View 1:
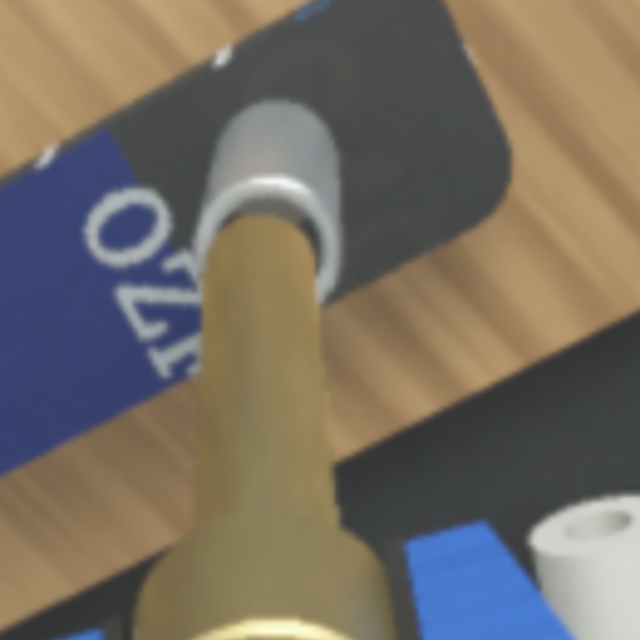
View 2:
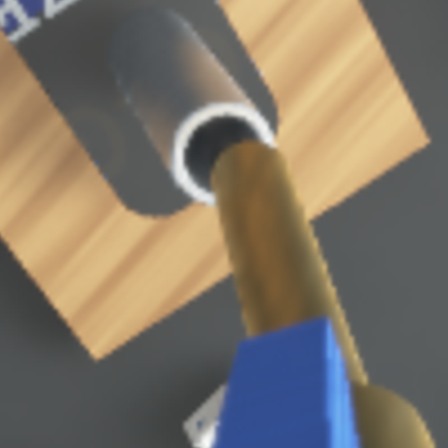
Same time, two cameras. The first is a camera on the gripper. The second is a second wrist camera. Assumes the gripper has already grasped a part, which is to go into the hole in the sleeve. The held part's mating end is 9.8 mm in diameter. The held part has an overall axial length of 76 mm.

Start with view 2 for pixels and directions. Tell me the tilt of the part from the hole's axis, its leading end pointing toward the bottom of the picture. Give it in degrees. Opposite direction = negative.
-2

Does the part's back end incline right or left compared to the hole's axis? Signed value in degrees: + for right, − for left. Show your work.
Leading end at [249, 175]
30 mm back along its center line: [284, 291]
If it were straight, that would be at [322, 278]
The difference has a component of 37.1 px left
At about 9.2 px/mm, that's 37.1 / 9.2 = 4.0 mm
Its back end leans asin(4.0 / 30) = 8° that way, so its leading end points right
Answer: -8

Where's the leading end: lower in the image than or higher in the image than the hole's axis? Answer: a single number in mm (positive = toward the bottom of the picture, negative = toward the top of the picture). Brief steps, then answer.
Leading end at [249, 175], hole at [223, 156]
Gap along the axis ≈ 8.6 mm
Pushed straight in, it lands at [232, 150]
Its miss has a component of 4.9 px toward the top of the picture
Scale that way ≈ 7.69 px/mm
Offset = 4.9 / 7.69 = 0.6 mm
Answer: -0.6

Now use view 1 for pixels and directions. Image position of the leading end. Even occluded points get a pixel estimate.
[259, 264]

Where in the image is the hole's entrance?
[268, 254]

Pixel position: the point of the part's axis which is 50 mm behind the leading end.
[265, 536]

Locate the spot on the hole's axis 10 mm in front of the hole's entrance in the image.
[265, 280]

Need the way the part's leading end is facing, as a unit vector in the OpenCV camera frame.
[0.02, -0.55, 0.83]

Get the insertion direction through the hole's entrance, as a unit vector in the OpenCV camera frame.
[0.06, -0.43, 0.90]

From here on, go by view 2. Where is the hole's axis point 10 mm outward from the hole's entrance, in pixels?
[243, 185]

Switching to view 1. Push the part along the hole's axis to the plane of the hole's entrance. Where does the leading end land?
[261, 242]
